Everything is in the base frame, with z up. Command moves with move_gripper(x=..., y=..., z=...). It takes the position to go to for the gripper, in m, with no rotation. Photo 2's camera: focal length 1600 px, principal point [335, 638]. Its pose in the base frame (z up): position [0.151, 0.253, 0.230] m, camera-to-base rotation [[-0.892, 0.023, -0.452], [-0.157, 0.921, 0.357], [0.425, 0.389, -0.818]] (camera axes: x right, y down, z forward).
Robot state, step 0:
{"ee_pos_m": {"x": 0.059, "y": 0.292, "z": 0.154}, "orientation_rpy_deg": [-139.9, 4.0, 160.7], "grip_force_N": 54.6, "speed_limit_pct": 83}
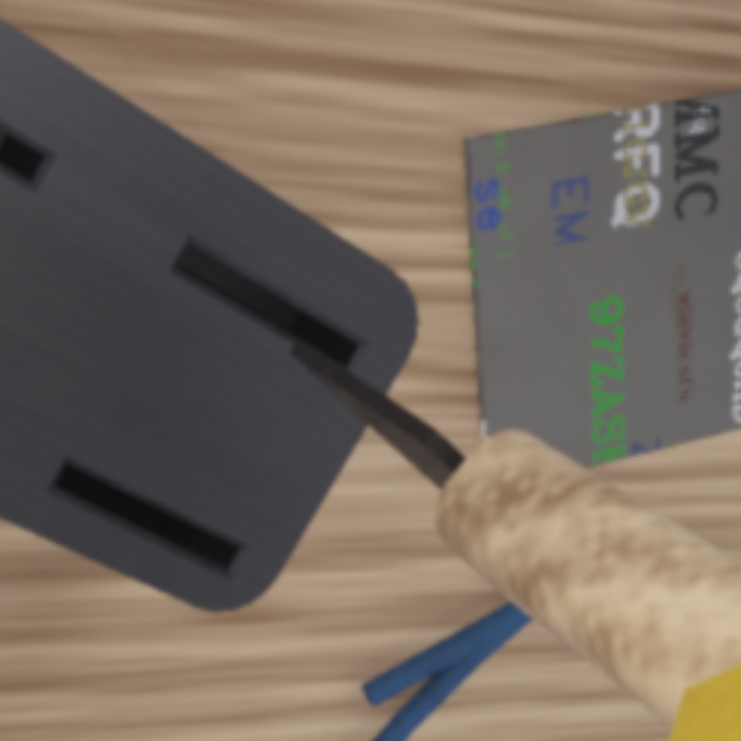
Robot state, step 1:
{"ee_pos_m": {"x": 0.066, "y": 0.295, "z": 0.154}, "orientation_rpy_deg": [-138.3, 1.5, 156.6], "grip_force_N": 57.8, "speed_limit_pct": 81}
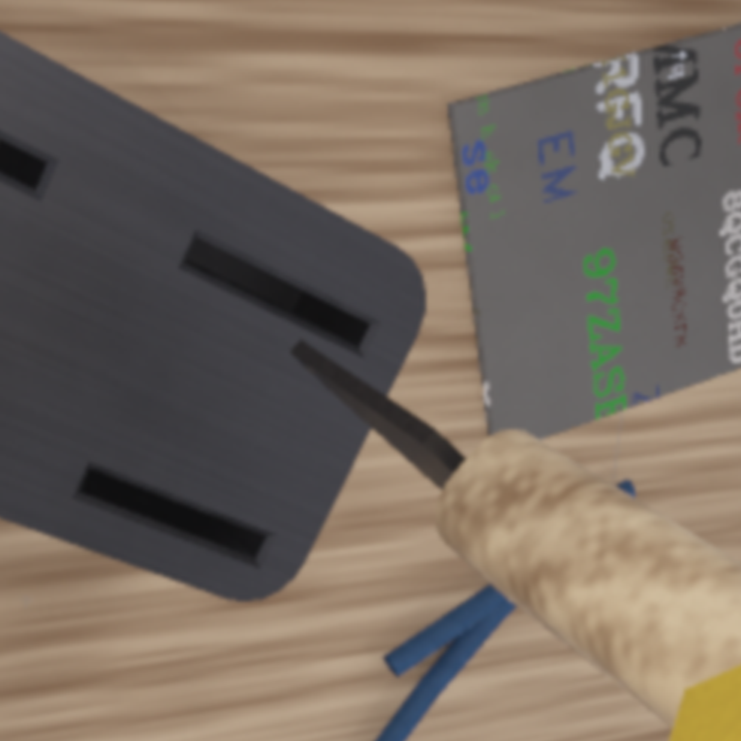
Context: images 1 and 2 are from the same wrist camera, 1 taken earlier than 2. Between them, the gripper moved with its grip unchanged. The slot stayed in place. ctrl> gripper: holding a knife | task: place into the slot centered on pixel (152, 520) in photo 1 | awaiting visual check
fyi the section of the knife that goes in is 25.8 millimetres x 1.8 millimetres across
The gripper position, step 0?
{"x": 0.059, "y": 0.292, "z": 0.154}
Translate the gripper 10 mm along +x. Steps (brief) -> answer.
Now at {"x": 0.066, "y": 0.295, "z": 0.154}
Move by {"x": 0.010, "y": 0.000, "z": 0.000}
x: 0.066 + 0.010 = 0.076
y: 0.295 + 0.000 = 0.295
z: 0.154 + 0.000 = 0.154
So: move_gripper(x=0.076, y=0.295, z=0.154)
